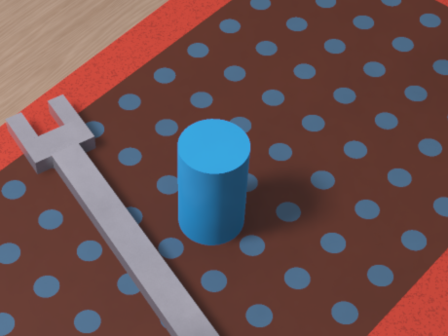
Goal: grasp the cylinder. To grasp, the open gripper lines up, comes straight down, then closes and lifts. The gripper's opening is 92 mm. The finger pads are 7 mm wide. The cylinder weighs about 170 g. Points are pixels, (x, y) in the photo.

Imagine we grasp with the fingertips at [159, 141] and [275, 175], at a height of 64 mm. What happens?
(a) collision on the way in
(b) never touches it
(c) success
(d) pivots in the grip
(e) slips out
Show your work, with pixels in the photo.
Way in: clear.
The fingers overlap it by 23 mm from their tips.
Width at the pads: 50 mm
Once gripped, the pads press on it about 10° from head-on.
Weight: about 170 g
Center of mass: [212, 183], 8 mm horizontally from the middle of where it's gripped
The pads can hold that.
Answer: c
